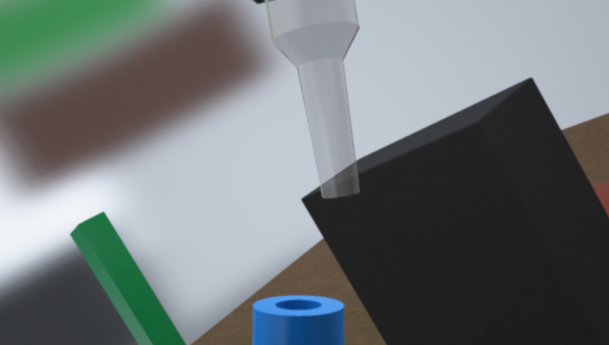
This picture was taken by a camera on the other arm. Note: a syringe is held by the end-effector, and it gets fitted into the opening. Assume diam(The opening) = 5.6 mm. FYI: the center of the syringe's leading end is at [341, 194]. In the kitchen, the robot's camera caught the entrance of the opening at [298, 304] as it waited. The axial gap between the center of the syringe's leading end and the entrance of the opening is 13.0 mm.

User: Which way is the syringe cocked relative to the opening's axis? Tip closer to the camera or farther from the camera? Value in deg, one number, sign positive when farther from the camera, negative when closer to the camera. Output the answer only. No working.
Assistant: +6
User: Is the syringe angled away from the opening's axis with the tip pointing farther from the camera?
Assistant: Yes
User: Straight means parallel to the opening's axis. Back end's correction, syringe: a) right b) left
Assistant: a
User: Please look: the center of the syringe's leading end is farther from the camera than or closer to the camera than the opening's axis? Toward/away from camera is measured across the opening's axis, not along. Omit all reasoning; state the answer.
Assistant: Closer
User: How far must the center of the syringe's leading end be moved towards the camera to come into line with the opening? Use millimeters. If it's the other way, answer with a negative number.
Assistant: -4.4
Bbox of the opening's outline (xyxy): [275, 299, 321, 310]
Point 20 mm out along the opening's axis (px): [298, 137]
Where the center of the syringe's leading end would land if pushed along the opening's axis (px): [341, 314]
